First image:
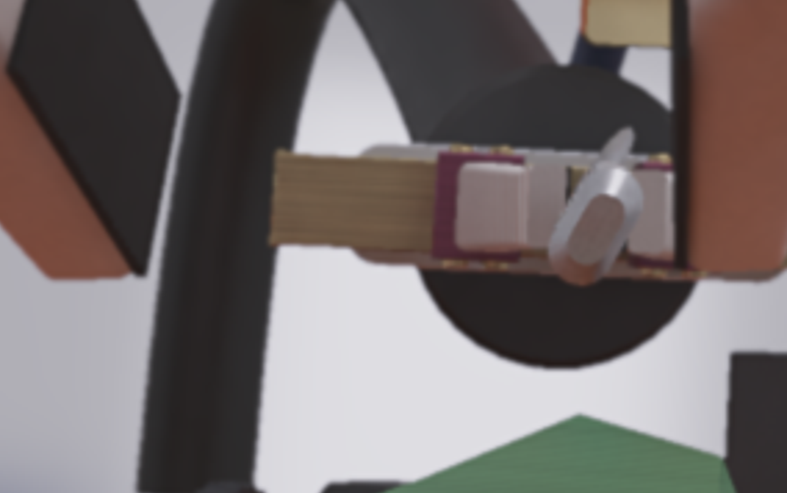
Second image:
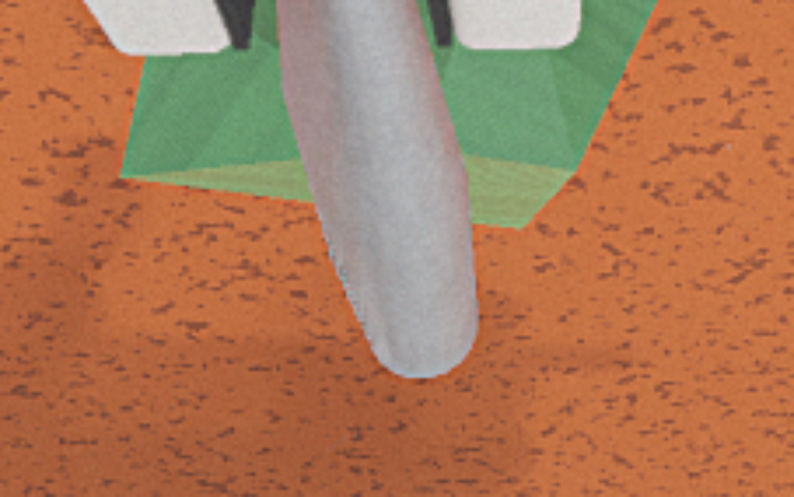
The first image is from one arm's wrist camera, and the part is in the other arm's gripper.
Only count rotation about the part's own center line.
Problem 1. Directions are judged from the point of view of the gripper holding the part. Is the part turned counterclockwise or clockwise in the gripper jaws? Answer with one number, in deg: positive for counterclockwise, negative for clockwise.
+27
